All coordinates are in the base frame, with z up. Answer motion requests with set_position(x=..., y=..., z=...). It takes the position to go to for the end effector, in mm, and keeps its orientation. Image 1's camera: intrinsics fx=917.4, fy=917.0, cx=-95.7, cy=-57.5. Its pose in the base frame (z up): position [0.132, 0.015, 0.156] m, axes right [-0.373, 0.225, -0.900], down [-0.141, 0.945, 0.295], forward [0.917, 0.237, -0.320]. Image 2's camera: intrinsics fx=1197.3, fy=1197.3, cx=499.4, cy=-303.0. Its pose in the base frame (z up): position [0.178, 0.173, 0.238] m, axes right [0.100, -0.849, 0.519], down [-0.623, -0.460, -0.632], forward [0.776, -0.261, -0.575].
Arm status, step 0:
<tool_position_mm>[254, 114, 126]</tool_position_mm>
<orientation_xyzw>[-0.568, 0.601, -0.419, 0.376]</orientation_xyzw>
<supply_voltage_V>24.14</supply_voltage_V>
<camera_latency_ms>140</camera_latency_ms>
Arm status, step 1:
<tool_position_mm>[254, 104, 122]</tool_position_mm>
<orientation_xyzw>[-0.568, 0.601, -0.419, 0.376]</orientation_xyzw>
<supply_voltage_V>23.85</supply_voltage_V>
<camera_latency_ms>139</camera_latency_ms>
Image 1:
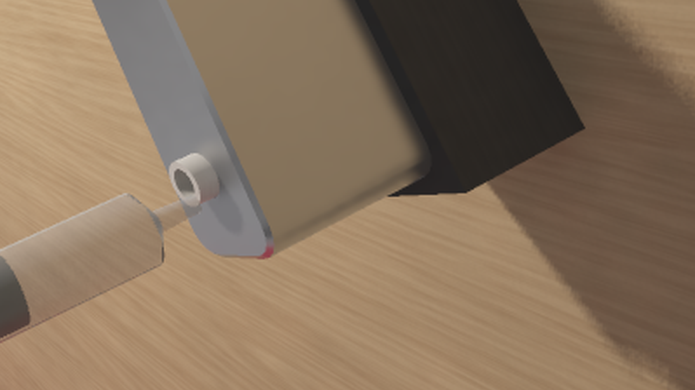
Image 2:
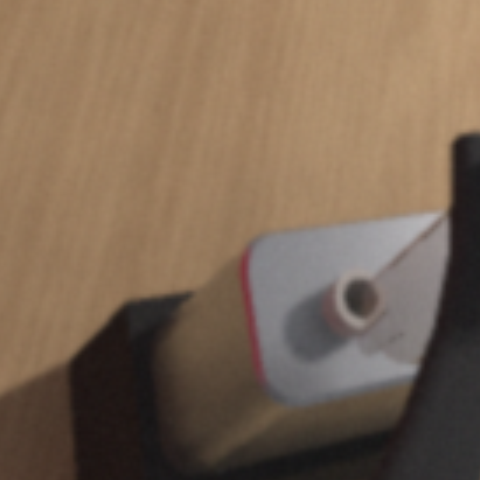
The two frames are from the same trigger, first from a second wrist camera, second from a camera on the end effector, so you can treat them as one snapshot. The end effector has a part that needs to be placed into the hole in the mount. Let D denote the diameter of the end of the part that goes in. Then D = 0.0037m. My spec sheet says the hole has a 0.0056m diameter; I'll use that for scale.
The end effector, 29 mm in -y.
set_position(x=254, y=75, z=122)
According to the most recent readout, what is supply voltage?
23.85 V
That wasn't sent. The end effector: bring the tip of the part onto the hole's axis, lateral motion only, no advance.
set_position(x=261, y=105, z=122)
